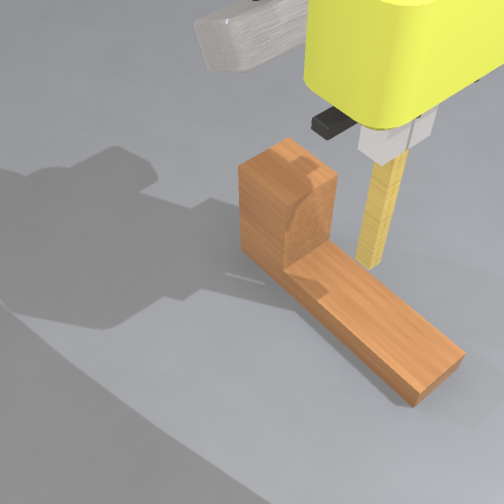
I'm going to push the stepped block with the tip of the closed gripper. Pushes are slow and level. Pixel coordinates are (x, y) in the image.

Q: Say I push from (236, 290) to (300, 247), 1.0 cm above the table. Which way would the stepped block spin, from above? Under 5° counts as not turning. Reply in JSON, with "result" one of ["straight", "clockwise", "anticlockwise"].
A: {"result": "clockwise"}

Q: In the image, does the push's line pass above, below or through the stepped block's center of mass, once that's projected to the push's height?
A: Above it

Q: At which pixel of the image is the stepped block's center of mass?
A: (317, 254)

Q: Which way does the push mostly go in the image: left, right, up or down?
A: right
